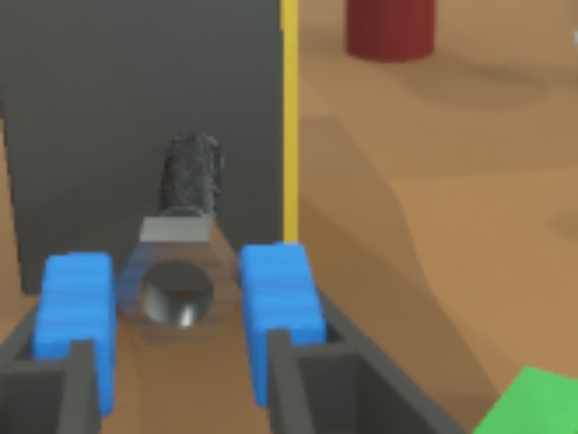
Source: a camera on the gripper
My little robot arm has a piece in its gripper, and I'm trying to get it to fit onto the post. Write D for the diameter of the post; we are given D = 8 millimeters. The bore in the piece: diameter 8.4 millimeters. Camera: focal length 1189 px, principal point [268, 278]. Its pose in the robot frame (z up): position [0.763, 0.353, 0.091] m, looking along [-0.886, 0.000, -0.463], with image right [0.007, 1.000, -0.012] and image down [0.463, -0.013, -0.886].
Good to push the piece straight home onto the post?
Yes. It's lined up and straight, so slide it straight on.
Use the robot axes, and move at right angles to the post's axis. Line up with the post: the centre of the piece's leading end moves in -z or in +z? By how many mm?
0.0 mm
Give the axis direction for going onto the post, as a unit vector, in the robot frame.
[-1.00, 0.00, 0.00]
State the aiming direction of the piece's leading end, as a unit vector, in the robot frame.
[-1.00, 0.01, 0.00]
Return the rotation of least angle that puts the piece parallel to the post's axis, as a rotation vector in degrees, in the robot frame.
[0, 0, 0]
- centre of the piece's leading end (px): [180, 266]
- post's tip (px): [184, 235]
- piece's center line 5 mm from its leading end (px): [177, 286]
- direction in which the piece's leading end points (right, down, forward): [0.00, -0.46, 0.89]
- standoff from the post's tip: 8.2 mm
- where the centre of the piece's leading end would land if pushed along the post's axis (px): [184, 235]
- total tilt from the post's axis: 0°
